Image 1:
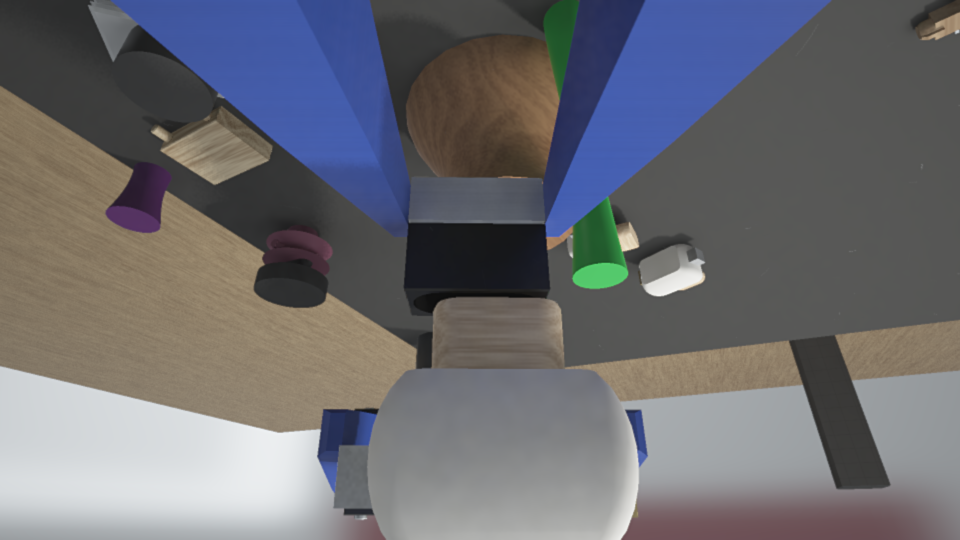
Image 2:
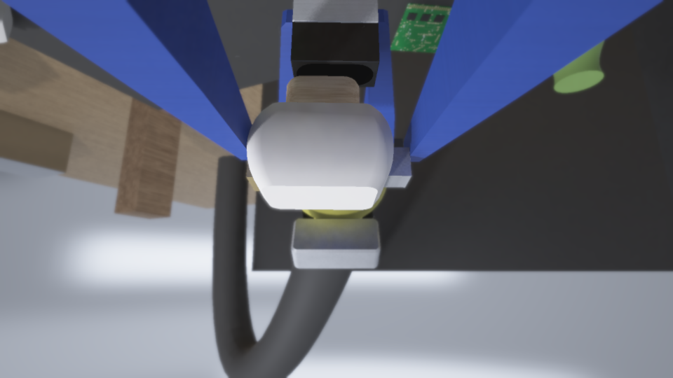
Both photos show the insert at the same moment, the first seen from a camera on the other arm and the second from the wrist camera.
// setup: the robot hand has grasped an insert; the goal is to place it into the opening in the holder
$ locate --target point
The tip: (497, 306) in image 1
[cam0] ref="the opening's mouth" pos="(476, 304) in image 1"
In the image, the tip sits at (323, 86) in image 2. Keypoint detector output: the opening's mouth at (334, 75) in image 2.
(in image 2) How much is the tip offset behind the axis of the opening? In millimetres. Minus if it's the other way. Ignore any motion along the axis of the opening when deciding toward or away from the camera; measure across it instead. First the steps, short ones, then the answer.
Image 2: tip at (323, 86), opening at (334, 75)
Image 1: tip at (497, 306), opening at (476, 304)
Let g be the gap along the axis, d the offset away from image 2's camera, and s the offset to the right in image 2
s ≈ -4.6 mm
In image 2 it looks 4.2 mm out along the axis: 0.82 g + 0.57 d + 0.01 s = 4.2
In image 1 it looks 0.4 mm out along the axis: 0.93 g - 0.37 d - 0.01 s = 0.4
Solving: g = 2.1 mm, d = 4.4 mm
=> 4.4
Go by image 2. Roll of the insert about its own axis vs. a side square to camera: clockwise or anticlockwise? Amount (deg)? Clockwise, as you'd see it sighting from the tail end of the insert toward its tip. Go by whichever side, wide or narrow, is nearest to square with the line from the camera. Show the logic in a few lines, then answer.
Across its tip, its midline runs from (289, 85) to (356, 86)
Square to the camera, that would run from (289, 84) to (356, 87)
So it's rolled about 2° anticlockwise
=> Anticlockwise, 2 deg
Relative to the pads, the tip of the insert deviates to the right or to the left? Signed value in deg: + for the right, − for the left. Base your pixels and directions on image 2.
0
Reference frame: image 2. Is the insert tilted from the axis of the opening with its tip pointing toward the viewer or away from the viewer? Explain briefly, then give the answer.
Tip at (323, 86)
30 mm back along its center line: (321, 152)
If it were straight, that would be at (321, 155)
The difference has a component of 2.3 px toward the viewer
At about 1.02 px/mm, that's 2.3 / 1.02 = 2.3 mm
Its tail end leans asin(2.3 / 30) = 4° that way, so its tip points away from the viewer
=> Away
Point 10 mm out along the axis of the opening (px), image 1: (476, 344)
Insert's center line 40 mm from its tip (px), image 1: (500, 498)
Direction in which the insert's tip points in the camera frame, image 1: [0.00, -0.93, 0.37]
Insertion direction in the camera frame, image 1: [0.00, -0.90, 0.44]
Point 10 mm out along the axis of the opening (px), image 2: (334, 97)
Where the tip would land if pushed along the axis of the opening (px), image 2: (323, 81)
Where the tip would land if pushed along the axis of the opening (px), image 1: (497, 297)
